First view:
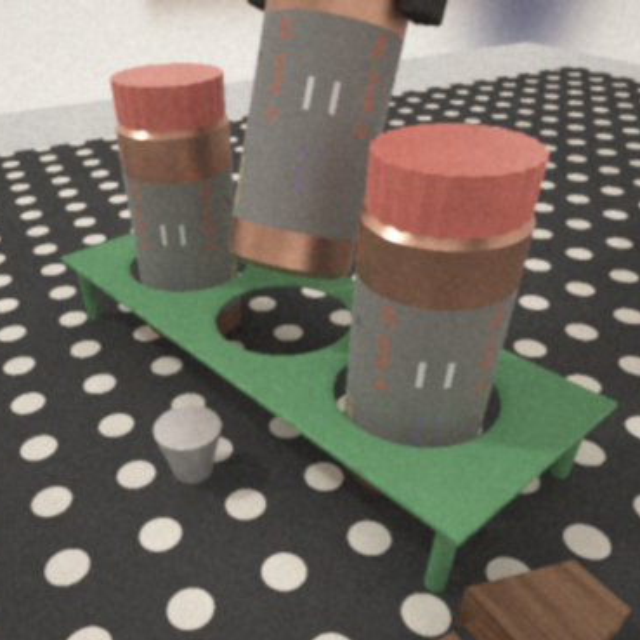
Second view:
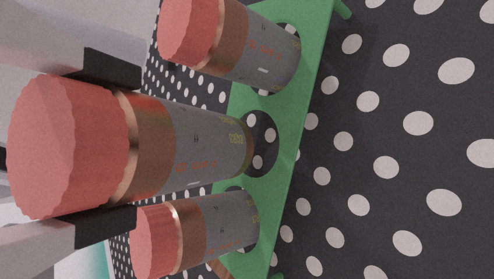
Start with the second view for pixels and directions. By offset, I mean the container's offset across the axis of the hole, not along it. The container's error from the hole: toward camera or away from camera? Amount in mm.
Away from camera, 1.8 mm.

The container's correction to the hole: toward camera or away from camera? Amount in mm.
Toward camera, 1.8 mm.

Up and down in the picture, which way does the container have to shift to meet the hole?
Up

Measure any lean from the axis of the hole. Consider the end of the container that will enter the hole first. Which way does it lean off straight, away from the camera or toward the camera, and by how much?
Away from the camera, 21°
